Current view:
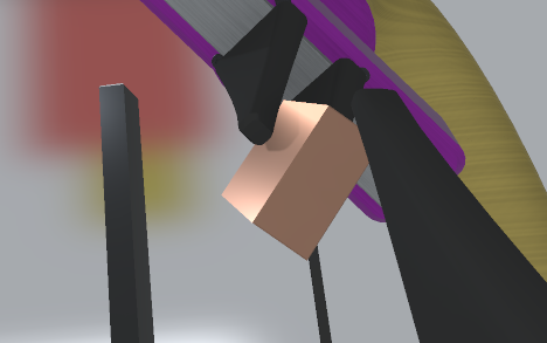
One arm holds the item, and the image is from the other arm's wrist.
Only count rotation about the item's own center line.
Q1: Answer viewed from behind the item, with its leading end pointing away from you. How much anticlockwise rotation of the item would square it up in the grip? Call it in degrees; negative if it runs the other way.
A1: 8.4
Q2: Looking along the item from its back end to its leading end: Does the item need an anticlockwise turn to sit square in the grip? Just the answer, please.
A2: yes
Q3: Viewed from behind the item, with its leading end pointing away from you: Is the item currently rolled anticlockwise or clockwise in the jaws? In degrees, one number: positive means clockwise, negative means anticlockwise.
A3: 8.4
